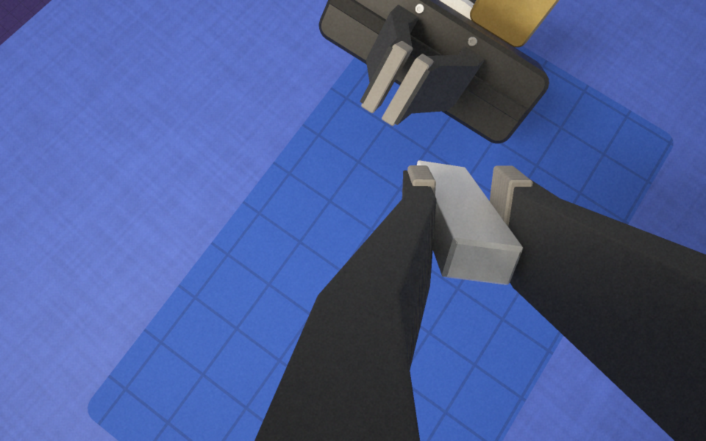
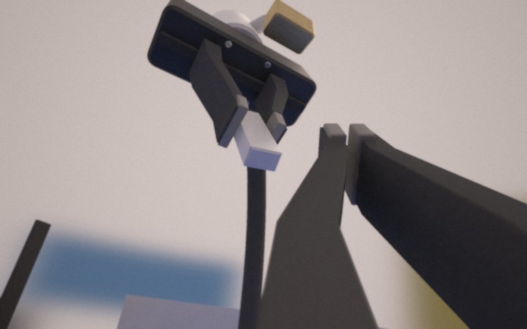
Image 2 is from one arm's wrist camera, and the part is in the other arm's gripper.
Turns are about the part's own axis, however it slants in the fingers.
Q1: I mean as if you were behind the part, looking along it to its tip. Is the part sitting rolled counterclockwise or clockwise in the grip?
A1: Clockwise

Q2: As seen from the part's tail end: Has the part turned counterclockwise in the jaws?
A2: No
